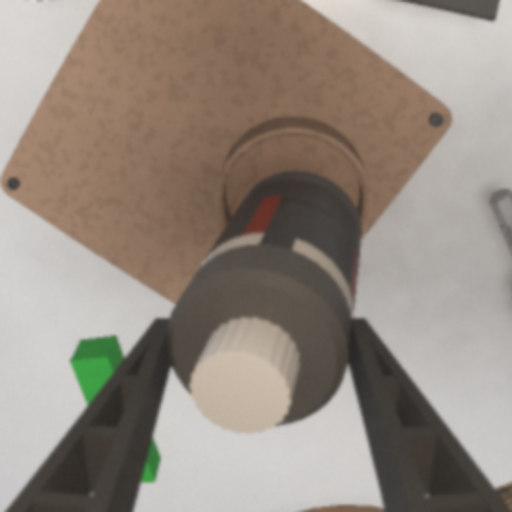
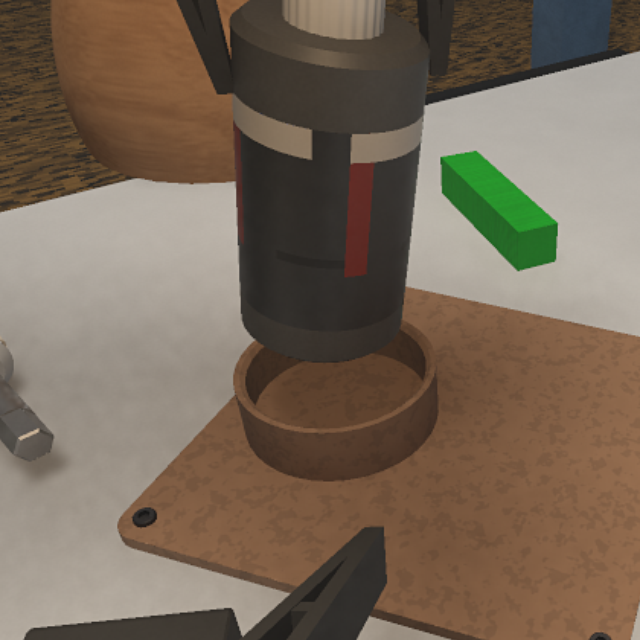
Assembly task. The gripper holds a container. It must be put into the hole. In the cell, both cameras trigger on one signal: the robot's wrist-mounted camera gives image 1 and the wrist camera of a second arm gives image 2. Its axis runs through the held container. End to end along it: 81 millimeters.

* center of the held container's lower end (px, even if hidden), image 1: (299, 229)
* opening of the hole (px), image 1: (293, 205)
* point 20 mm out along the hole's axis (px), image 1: (294, 232)
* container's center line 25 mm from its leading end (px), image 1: (286, 265)
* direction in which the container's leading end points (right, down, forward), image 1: [0.21, -0.28, 0.94]
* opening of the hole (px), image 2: (337, 365)
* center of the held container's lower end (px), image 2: (323, 320)
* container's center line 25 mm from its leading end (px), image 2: (326, 228)
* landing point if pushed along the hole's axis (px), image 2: (329, 359)
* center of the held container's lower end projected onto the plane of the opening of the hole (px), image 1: (298, 214)
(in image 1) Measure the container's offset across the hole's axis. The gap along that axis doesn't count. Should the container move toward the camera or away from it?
toward
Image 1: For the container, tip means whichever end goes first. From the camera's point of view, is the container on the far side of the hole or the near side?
The far side
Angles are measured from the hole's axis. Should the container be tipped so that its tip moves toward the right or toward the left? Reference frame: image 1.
Its tip should move toward the left.
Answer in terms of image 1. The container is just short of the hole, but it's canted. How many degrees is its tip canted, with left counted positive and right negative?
-8.1°
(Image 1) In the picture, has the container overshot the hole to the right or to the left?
It has overshot to the right.
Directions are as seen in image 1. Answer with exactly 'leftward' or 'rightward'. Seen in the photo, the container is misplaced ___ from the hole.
rightward
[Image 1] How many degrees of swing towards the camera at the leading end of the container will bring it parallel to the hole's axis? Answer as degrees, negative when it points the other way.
+2.1
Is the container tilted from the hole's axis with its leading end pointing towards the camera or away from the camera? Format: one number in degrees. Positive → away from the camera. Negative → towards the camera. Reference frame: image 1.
+2.1
